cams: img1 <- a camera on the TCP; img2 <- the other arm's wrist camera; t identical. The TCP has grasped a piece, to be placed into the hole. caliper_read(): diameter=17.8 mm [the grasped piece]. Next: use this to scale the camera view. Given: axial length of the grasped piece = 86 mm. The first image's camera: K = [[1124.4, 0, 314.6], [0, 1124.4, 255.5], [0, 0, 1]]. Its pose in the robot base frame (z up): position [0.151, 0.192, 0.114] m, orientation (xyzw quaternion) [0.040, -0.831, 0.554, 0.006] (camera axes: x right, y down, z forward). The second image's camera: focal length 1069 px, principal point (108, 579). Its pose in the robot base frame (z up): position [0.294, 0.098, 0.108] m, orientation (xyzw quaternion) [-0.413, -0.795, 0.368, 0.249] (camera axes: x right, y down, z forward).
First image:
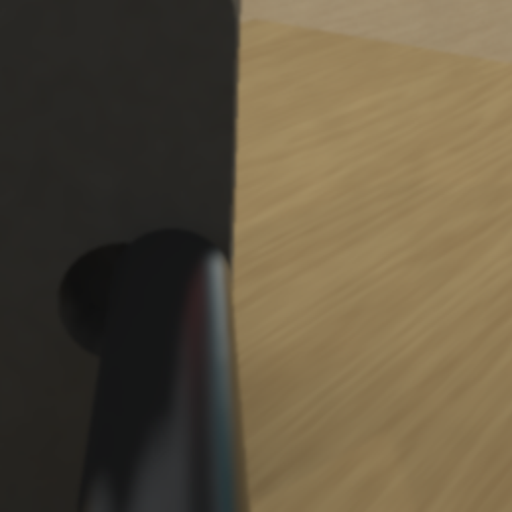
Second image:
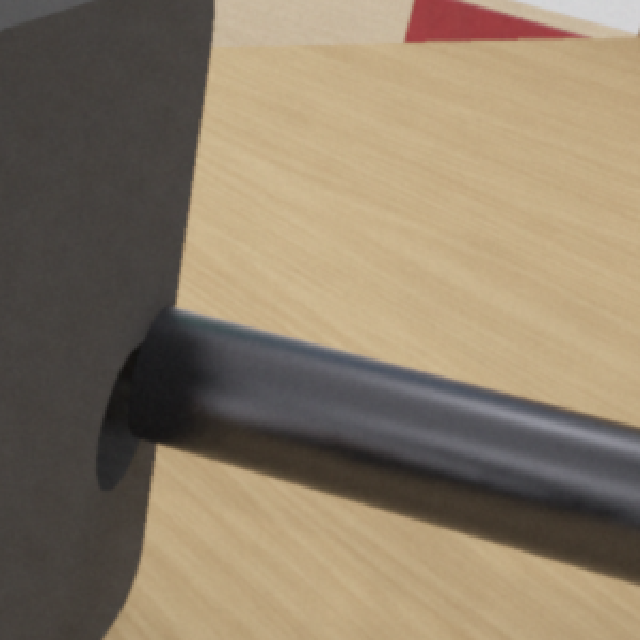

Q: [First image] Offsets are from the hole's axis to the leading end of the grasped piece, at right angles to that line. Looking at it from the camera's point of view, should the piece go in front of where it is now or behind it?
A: behind
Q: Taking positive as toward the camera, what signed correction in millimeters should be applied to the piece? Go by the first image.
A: -3.9 mm
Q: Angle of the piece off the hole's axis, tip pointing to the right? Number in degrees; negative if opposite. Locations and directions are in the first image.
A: 1
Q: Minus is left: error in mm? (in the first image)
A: 7.0 mm
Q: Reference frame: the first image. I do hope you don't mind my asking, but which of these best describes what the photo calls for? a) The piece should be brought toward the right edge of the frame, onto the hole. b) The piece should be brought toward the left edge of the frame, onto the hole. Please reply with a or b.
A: b
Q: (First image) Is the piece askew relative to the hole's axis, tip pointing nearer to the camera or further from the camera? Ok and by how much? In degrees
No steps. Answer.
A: 0 degrees
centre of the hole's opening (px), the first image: (124, 303)
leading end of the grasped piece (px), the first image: (172, 283)
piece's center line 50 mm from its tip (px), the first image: (165, 472)
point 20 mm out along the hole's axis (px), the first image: (118, 366)
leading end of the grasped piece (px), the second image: (153, 373)
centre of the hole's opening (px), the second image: (126, 418)
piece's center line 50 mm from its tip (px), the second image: (538, 479)
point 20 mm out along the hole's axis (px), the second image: (274, 460)
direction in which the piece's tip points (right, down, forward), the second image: [-0.92, -0.31, 0.26]
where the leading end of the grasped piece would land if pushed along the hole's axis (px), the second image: (148, 371)
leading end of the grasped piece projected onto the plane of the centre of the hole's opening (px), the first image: (172, 281)
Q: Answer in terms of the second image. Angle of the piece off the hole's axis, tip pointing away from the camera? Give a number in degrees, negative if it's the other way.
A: 1
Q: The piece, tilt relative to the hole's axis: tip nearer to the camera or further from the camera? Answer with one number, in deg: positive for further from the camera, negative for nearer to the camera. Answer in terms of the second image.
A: 1
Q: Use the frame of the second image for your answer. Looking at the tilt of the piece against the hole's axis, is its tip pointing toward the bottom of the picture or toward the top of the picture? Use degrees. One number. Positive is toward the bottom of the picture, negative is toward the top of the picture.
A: 0
